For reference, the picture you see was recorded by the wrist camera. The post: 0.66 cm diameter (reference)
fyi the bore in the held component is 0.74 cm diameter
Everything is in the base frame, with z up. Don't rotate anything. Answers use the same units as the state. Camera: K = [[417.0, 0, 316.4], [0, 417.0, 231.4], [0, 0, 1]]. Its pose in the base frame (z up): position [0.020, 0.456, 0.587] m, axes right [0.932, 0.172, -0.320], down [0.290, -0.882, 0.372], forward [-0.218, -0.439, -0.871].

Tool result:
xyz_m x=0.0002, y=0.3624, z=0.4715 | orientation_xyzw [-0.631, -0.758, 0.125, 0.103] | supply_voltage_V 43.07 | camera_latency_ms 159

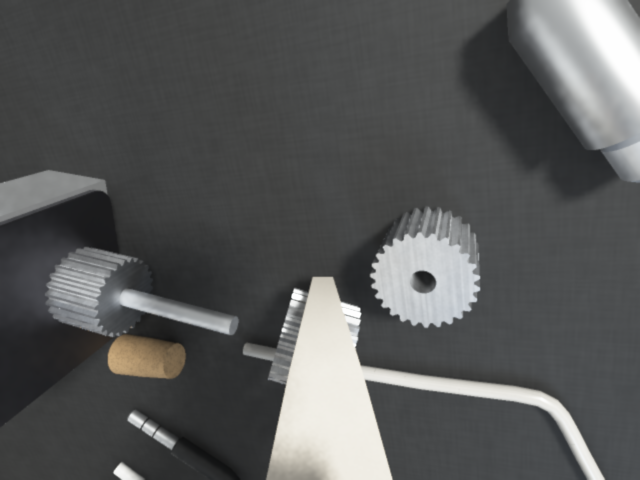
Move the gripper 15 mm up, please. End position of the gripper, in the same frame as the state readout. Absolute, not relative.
x=0.0002, y=0.3624, z=0.4865
